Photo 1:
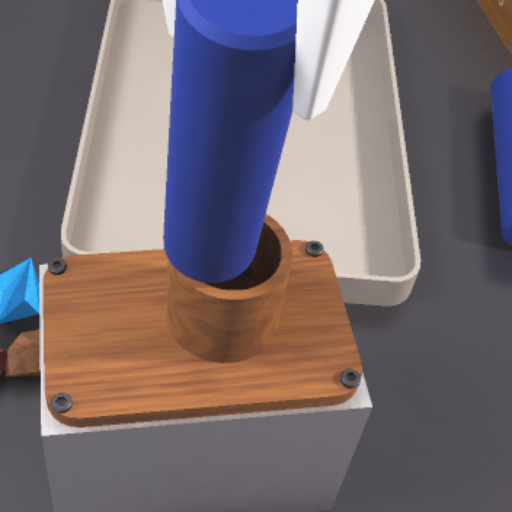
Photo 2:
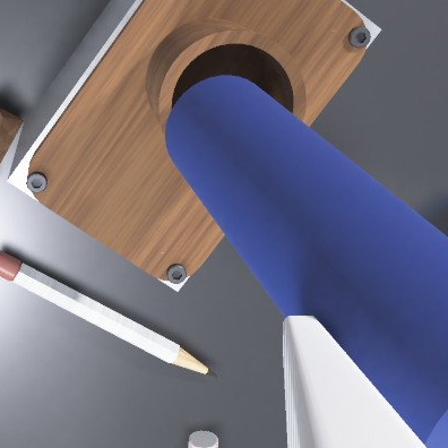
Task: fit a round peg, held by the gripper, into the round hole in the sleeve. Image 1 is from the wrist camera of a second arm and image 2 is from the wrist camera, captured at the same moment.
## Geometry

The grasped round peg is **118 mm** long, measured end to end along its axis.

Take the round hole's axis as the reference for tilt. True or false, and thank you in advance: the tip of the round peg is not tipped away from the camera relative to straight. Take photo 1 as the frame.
False

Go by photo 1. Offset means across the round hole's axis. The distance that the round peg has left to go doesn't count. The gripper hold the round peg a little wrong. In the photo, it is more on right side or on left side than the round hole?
Left side

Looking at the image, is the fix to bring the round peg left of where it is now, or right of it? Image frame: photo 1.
The fix is to bring it right.

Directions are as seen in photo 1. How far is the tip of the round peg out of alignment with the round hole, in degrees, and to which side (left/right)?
2 degrees, left

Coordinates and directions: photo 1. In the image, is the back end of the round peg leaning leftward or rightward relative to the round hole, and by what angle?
Rightward, 2°

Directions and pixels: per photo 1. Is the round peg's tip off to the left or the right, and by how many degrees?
The left, 2°

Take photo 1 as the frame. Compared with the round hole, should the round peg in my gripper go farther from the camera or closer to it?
It should go farther from the camera.

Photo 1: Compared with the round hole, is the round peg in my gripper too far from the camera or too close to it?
It's too close to the camera.
